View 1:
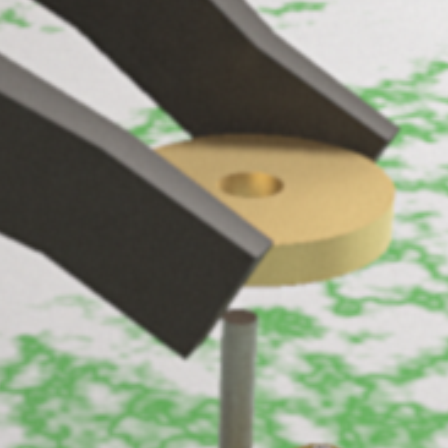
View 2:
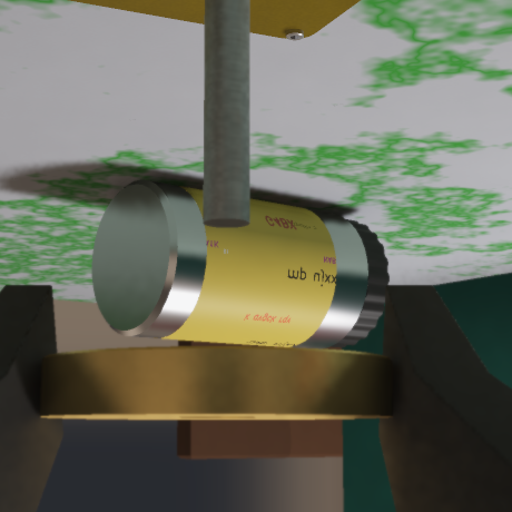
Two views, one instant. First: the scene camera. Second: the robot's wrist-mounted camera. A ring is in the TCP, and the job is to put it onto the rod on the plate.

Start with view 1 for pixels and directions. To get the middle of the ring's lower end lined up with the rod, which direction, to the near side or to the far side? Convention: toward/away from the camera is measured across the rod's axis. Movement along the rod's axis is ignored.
Far side
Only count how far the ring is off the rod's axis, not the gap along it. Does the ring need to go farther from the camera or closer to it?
Farther from the camera, by 2 mm.
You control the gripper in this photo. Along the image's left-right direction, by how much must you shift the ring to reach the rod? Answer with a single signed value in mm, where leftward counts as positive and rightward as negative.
+1 mm
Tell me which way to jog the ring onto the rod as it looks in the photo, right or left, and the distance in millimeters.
Left, 1 millimeter
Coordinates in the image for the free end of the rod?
[239, 316]
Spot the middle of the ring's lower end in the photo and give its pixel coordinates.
[248, 226]
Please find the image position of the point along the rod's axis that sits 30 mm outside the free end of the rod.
[245, 157]
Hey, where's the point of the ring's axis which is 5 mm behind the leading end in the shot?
[249, 199]
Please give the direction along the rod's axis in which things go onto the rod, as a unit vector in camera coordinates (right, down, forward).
[0.07, 0.90, 0.43]
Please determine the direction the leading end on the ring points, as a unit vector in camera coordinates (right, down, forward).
[0.06, 0.90, 0.43]
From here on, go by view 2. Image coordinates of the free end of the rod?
[226, 223]
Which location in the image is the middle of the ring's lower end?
[217, 360]
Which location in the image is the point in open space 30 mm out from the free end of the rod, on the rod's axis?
[225, 450]
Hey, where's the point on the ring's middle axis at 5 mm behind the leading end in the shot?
[217, 398]
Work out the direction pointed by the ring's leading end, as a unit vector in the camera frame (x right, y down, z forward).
[0.00, -0.99, 0.13]
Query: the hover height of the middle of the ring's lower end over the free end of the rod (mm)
18 mm
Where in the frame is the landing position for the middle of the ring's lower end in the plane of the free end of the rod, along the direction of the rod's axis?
[218, 225]
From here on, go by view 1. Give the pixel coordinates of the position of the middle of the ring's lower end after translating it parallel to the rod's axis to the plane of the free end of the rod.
[245, 321]
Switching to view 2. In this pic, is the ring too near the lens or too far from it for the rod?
Too far
